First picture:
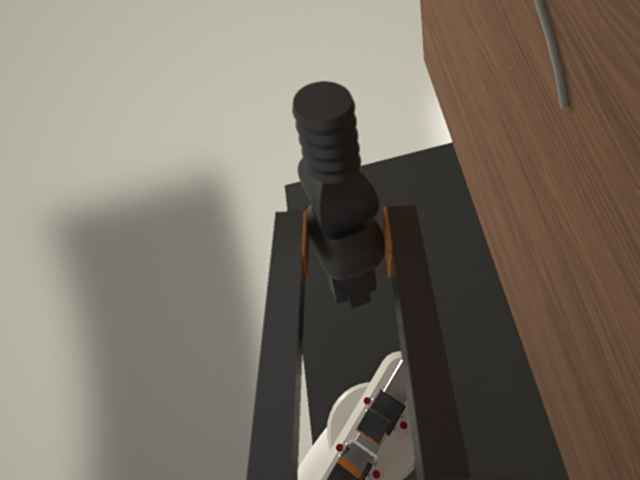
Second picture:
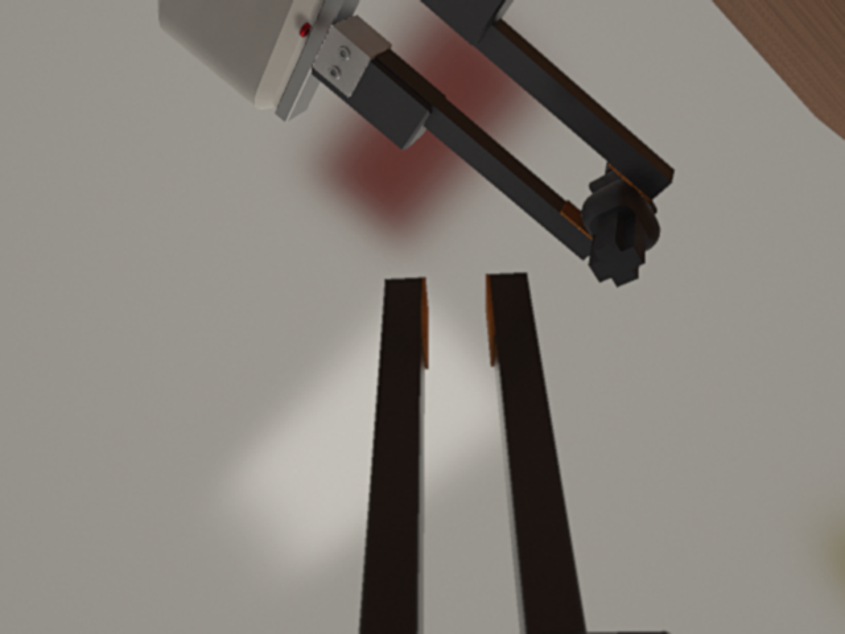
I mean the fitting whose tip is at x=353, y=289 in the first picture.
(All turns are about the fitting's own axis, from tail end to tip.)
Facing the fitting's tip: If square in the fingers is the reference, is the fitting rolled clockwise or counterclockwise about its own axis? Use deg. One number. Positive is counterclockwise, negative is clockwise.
-19
